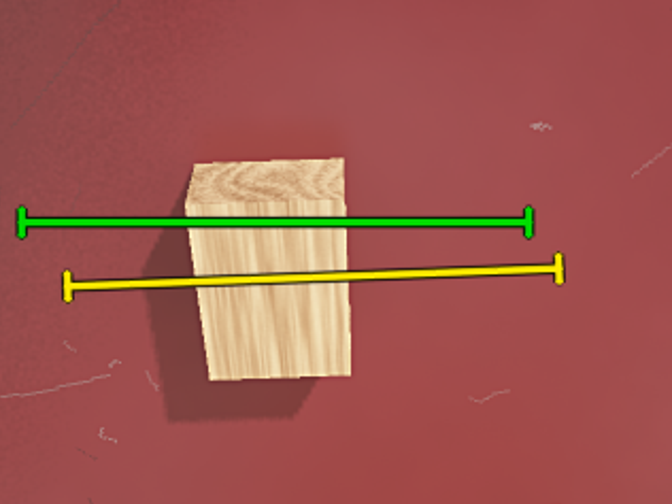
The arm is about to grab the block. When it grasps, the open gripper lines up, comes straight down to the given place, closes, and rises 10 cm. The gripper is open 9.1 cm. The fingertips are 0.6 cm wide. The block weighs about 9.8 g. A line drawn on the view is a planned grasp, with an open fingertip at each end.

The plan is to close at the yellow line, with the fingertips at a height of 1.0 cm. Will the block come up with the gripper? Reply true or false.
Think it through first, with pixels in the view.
Open fingertips: (67, 286) and (558, 268)
Way in: clear.
The fingers overlap it by 0.6 cm from their tips.
Width at the pads: 2.6 cm
Once gripped, the pads press on it head-on.
Weight: about 9.8 g
Center of mass: (275, 271), 0.1 cm horizontally from the middle of where it's gripped
The pads can hold that.
Answer: true
